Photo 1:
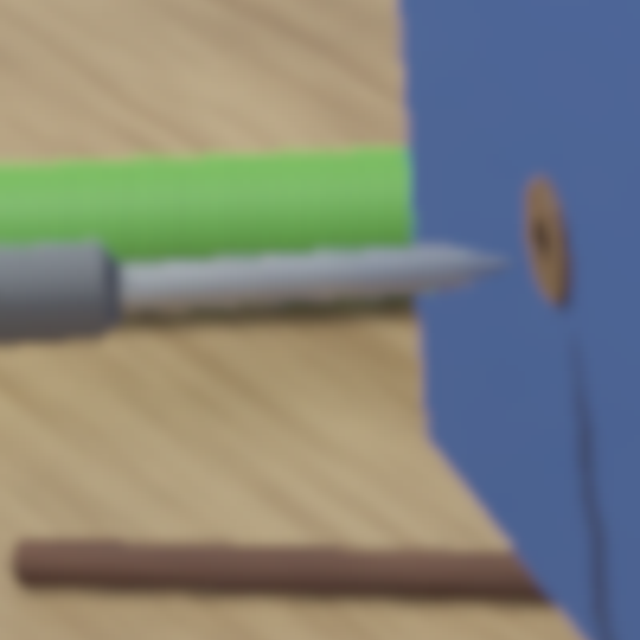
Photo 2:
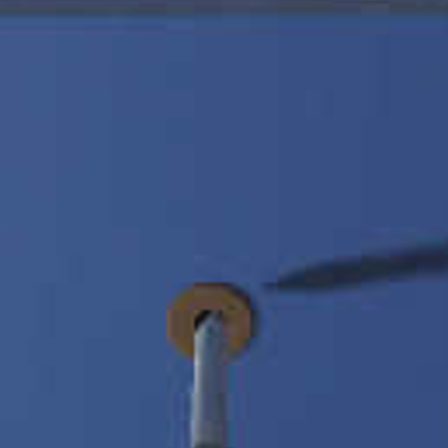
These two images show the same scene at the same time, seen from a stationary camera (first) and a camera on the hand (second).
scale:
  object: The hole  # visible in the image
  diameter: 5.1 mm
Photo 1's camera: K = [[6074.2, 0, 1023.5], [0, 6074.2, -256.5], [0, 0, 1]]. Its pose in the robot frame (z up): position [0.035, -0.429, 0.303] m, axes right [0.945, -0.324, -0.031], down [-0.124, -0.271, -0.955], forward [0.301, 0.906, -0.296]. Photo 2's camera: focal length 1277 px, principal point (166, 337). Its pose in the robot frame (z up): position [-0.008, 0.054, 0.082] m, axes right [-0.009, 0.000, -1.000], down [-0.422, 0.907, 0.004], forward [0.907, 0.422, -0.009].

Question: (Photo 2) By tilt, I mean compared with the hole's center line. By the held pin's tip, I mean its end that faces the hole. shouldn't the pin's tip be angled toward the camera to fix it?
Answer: no
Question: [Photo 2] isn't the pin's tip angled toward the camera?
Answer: yes
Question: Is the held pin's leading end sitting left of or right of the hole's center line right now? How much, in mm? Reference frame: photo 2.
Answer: Right, 0.7 mm
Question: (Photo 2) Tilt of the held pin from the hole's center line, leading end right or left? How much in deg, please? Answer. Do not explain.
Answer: Right, 4 degrees
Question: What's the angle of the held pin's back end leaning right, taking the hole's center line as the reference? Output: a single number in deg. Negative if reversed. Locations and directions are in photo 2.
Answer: -4
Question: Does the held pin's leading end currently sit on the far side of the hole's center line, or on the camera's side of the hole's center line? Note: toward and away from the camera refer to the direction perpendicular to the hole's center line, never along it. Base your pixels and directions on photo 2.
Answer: Camera's side
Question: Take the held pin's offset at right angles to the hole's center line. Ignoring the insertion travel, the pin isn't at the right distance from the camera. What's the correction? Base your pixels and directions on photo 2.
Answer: Move it farther from the camera.
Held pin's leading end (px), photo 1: (511, 264)
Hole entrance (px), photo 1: (542, 242)
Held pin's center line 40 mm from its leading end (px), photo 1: (112, 290)
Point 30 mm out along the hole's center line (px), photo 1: (255, 291)
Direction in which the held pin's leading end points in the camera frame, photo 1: [0.97, -0.04, 0.24]
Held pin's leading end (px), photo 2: (213, 312)
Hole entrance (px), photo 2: (210, 325)
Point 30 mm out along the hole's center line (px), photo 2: (219, 409)
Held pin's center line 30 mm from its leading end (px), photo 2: (209, 424)
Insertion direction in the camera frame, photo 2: [-0.01, -0.38, 0.93]
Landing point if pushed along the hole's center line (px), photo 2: (212, 301)
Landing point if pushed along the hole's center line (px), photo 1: (554, 257)
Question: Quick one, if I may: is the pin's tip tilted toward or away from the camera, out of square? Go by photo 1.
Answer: Toward
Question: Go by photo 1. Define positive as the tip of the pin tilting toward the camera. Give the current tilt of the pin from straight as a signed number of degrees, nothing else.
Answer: 6
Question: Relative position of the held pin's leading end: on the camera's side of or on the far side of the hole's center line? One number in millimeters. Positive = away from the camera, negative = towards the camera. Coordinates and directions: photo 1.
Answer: -3.5
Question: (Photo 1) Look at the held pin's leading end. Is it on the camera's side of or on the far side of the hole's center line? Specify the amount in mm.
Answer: Camera's side, 3.5 mm
